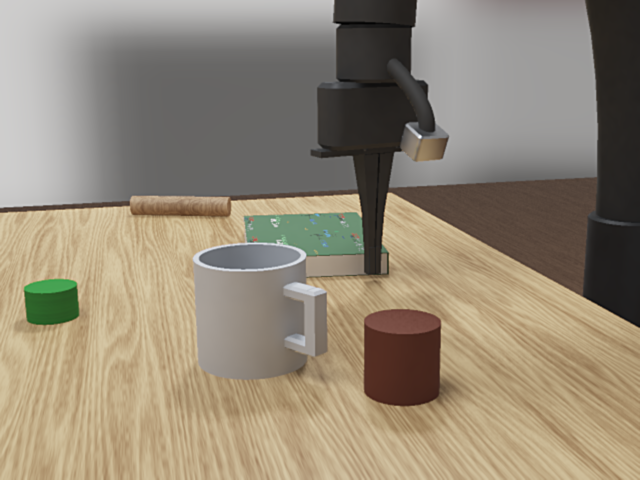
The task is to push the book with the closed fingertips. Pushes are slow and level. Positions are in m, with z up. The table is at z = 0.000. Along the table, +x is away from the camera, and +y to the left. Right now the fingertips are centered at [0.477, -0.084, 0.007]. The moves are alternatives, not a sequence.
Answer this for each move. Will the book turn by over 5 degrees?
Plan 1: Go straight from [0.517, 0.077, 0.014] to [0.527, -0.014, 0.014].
Yes.
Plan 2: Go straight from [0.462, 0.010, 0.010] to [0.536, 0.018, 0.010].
Yes.
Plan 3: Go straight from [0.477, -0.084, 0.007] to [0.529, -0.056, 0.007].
No.
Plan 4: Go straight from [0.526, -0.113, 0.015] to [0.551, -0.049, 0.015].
Yes.
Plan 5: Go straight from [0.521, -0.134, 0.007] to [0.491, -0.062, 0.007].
Yes.
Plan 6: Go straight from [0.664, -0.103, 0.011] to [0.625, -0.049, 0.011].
Yes.
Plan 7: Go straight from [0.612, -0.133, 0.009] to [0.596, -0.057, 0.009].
No.
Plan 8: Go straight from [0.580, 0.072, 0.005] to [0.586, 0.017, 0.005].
No.
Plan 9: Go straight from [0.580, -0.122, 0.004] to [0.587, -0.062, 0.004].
No.
